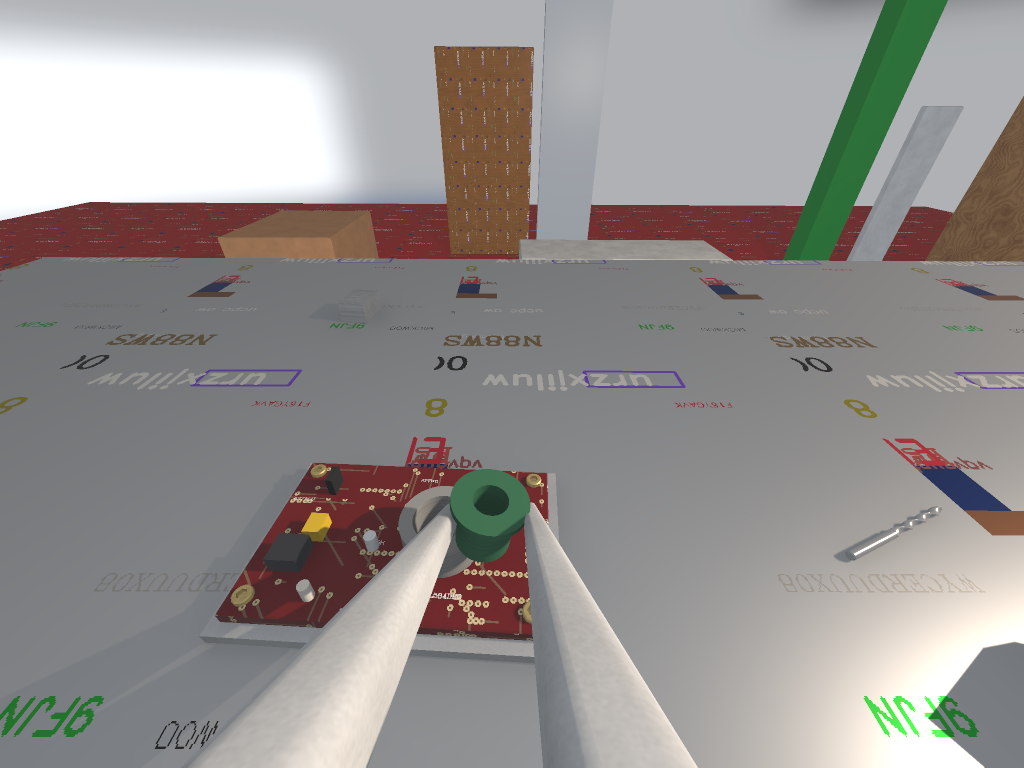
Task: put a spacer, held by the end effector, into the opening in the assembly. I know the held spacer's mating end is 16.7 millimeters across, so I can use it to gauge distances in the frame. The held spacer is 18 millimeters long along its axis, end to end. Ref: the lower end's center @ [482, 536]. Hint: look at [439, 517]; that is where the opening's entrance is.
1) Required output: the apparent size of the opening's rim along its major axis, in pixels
55 px
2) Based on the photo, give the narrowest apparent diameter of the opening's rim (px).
44 px
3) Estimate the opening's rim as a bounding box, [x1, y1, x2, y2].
[412, 495, 466, 541]
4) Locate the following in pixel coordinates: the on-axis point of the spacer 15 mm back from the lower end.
[489, 505]
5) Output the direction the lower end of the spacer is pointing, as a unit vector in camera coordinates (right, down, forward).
[-0.17, 0.80, 0.58]
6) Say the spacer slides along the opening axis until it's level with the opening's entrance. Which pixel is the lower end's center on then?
[483, 539]
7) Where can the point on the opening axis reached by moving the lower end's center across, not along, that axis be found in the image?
[439, 514]
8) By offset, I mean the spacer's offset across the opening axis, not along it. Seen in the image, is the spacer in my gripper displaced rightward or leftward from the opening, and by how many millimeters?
Rightward, 12.5 mm
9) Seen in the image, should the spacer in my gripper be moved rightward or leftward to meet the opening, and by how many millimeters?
Leftward, 12.5 mm
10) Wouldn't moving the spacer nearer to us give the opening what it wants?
No
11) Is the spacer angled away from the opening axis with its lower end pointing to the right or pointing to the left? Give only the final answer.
left
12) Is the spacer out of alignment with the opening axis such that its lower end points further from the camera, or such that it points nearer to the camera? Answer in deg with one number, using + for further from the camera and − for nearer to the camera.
3
